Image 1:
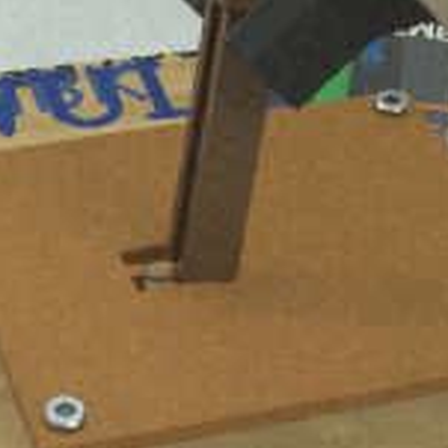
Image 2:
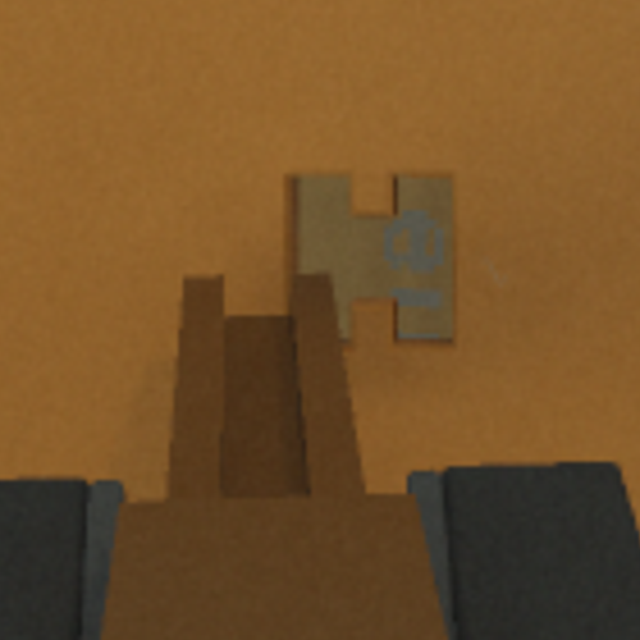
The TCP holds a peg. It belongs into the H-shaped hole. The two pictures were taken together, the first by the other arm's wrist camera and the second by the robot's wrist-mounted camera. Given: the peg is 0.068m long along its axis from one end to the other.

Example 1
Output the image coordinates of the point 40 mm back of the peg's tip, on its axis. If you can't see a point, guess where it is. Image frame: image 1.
[238, 42]
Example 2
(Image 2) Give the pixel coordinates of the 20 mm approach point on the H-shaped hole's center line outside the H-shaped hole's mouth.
[327, 290]
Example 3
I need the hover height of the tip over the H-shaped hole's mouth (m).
0.004 m
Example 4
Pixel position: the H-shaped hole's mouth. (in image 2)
[370, 260]
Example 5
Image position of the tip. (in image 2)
[257, 347]
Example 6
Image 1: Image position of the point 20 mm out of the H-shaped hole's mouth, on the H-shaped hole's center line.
[164, 170]
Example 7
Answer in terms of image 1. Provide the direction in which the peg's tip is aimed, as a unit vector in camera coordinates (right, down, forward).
[-0.11, 0.89, 0.44]
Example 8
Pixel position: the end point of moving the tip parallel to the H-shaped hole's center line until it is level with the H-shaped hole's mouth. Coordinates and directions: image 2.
[266, 340]
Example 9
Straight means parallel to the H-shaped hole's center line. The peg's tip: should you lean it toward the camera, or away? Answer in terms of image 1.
away
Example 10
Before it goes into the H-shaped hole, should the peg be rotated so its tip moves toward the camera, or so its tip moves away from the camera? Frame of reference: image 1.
It should be rotated so its tip moves away from the camera.
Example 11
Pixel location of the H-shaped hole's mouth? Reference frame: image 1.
[158, 265]
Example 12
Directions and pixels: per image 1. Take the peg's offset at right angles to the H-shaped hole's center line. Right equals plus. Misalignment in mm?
7 mm
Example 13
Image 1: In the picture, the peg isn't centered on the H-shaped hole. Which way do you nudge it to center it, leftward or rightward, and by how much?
Leftward, 7 mm
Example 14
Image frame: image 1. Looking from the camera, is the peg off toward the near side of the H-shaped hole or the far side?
Near side
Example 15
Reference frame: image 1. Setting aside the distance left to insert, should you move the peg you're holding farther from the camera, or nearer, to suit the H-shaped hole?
Farther
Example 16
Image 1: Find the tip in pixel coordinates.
[200, 269]
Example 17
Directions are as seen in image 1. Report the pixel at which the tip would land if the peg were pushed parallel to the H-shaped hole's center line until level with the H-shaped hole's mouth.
[199, 285]
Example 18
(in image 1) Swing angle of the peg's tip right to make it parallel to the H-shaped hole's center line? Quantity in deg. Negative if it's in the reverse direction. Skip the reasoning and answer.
4
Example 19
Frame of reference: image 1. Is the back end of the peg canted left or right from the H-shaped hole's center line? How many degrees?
Right, 4°
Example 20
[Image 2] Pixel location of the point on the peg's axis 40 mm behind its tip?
[265, 579]
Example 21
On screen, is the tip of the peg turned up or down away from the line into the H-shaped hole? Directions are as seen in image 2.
up
